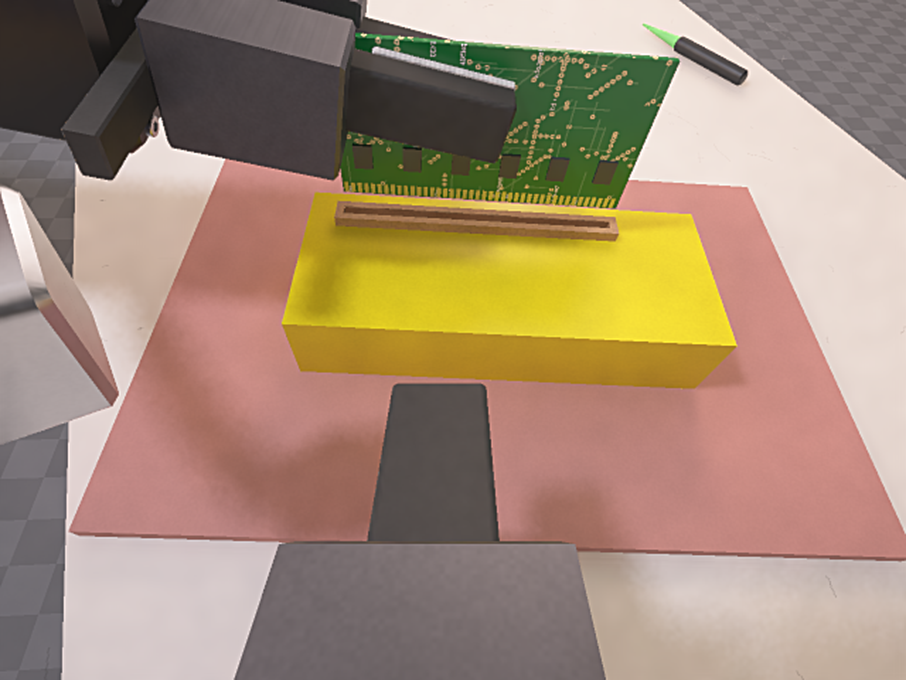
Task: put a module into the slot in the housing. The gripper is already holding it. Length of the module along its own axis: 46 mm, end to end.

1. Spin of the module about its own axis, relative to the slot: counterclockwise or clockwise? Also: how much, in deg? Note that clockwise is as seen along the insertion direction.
0°
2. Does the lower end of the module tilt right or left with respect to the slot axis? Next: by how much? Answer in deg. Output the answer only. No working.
0°
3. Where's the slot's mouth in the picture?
(478, 217)
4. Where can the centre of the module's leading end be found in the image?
(481, 199)
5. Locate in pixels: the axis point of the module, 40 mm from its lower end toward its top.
(499, 71)
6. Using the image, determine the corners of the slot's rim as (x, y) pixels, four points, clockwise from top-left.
(347, 206), (606, 221), (607, 227), (346, 212)
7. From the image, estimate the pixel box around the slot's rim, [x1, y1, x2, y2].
[346, 206, 607, 227]
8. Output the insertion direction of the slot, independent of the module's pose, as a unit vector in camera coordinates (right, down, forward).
[-0.06, 0.55, 0.83]
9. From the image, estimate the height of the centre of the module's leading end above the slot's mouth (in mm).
7 mm
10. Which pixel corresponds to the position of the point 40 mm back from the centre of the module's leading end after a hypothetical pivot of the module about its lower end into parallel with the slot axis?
(498, 71)
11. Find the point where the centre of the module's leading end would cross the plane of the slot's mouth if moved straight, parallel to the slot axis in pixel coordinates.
(479, 216)
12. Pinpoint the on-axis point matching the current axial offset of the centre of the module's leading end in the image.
(480, 200)
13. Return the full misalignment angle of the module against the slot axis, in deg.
0°
